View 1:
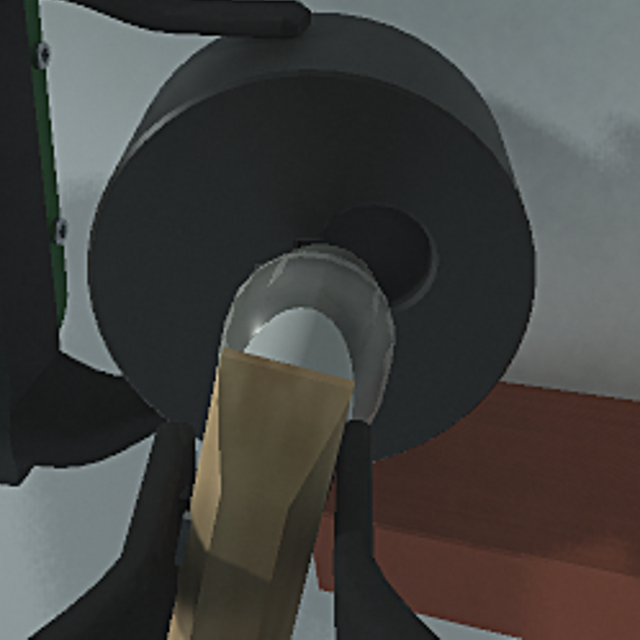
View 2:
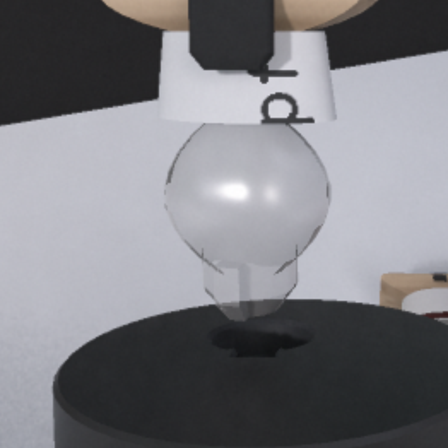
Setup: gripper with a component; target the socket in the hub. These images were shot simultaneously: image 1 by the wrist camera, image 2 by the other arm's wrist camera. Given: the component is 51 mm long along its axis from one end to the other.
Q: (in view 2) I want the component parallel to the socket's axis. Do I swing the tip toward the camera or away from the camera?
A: toward
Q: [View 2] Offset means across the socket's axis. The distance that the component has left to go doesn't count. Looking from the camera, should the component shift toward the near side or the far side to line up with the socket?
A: Far side
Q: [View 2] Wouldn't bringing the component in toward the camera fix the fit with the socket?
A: No
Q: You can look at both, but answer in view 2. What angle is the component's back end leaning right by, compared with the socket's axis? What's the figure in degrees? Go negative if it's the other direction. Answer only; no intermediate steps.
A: -1
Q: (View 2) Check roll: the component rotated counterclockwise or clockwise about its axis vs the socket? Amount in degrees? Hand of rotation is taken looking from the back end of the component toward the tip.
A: 13 degrees clockwise
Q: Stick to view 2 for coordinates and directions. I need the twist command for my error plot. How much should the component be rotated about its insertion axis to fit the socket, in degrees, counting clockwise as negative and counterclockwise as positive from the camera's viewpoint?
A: 13°
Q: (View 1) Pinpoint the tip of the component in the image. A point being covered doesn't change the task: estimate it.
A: (328, 279)
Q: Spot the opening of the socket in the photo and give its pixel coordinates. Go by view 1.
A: (374, 261)
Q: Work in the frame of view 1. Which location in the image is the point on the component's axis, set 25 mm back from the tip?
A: (292, 397)
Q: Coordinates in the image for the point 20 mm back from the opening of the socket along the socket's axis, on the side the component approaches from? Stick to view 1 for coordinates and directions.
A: (375, 345)
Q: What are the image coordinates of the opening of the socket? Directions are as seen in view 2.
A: (262, 334)
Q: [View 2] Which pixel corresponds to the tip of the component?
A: (251, 305)
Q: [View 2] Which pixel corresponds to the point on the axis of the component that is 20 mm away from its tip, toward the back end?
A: (247, 173)
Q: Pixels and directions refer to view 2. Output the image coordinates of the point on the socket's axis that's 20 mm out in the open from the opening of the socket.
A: (261, 207)
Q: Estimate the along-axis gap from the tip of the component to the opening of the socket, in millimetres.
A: 6.2
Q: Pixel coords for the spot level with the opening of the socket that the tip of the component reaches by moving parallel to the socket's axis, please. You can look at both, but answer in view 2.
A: (252, 346)
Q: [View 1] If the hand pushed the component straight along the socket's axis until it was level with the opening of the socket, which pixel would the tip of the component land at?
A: (330, 255)
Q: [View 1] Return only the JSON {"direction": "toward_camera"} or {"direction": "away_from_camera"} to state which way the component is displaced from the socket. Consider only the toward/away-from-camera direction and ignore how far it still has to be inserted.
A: {"direction": "toward_camera"}
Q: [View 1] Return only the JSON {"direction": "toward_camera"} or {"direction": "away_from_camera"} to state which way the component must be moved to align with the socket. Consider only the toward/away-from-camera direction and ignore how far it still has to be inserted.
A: {"direction": "away_from_camera"}
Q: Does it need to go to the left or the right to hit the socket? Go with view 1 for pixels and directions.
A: right
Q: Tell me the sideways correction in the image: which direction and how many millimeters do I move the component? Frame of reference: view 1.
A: Right, 5.9 mm
